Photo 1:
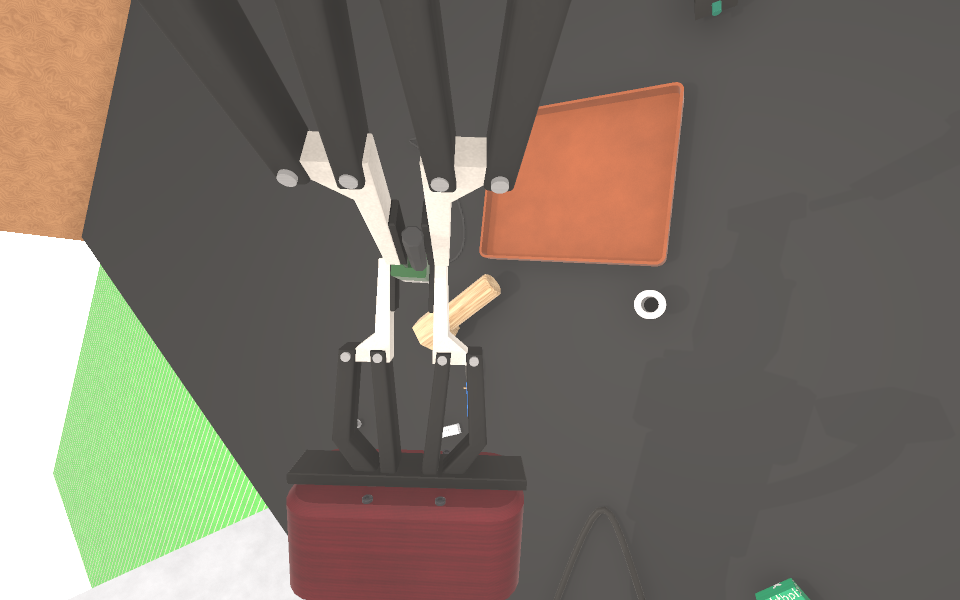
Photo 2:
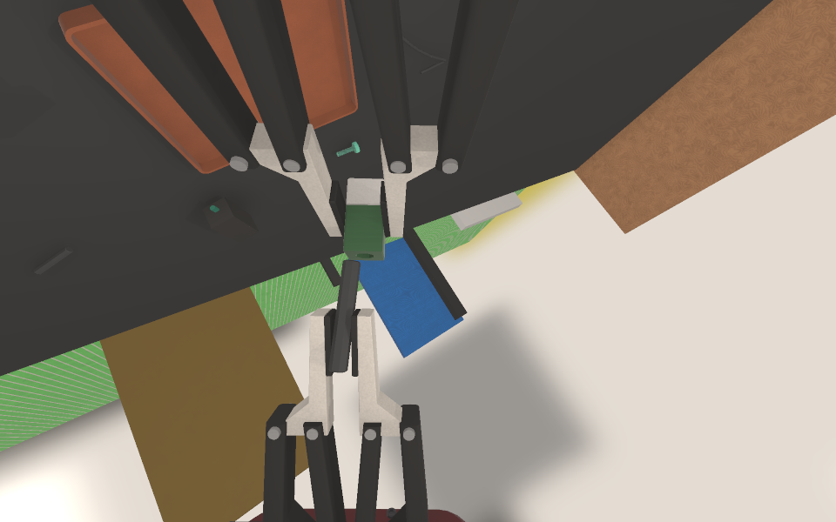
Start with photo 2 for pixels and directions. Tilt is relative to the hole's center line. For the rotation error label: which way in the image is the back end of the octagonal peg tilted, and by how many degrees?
Left, 4°
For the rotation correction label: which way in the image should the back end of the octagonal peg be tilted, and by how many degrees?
Right, 4°
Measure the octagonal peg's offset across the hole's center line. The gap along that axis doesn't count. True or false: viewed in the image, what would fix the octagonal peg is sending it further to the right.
True
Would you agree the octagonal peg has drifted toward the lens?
Yes
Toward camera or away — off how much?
1.1 mm toward the camera.
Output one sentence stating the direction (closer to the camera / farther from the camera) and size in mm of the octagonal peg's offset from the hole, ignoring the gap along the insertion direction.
The octagonal peg is 1.1 mm closer to the camera.
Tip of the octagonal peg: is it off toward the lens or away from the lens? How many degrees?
Toward the lens, 5°
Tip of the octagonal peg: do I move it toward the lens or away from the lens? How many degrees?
Away from the lens, 5°
